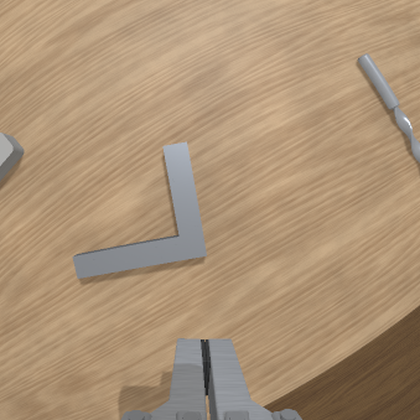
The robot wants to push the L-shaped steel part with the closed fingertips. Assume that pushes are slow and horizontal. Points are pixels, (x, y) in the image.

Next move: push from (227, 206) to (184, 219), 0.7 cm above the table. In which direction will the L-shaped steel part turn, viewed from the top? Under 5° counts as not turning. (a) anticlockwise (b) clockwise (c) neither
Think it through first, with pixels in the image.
In the image, it goes mostly left.
The center of mass is at (156, 228).
The push's line passes through the center of mass.
Pushing left, through the center of mass, slides it with almost no turn.
Answer: c
